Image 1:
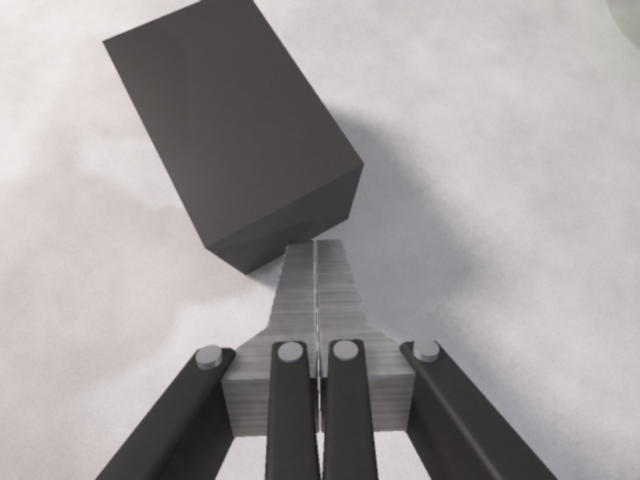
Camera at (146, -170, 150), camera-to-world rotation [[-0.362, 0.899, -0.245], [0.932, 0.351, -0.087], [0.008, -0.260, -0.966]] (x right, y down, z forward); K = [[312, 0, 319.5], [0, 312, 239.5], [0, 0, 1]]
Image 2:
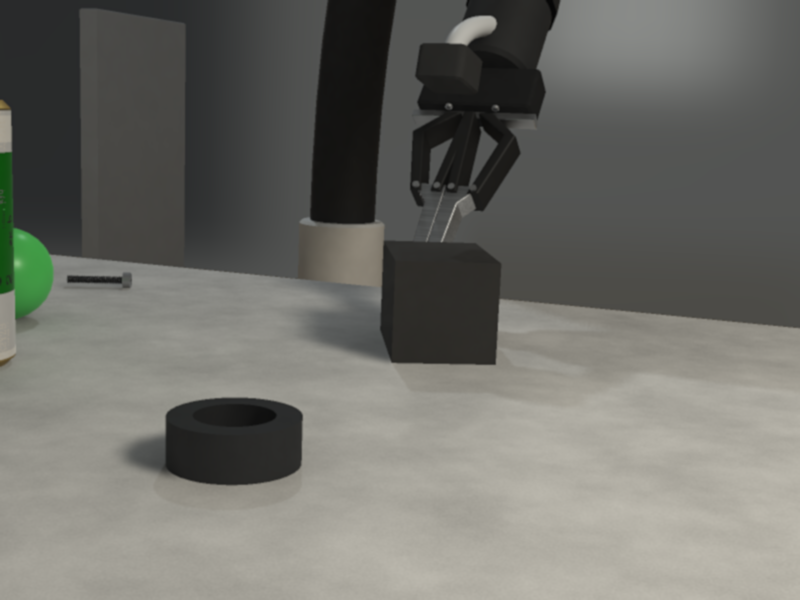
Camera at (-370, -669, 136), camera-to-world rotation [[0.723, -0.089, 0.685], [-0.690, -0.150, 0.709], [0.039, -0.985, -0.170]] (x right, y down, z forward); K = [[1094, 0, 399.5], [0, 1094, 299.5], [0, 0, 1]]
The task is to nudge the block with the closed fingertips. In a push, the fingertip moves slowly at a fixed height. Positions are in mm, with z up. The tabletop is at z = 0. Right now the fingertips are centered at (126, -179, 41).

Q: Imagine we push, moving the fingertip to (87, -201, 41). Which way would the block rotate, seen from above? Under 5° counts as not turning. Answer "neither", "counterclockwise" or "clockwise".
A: counterclockwise

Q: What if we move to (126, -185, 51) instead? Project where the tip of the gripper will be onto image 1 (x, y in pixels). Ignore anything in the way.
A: (298, 248)

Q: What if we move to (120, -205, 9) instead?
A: (268, 242)

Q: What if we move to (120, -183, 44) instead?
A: (312, 238)

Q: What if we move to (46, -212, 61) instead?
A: (309, 18)

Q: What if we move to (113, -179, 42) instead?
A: (329, 226)
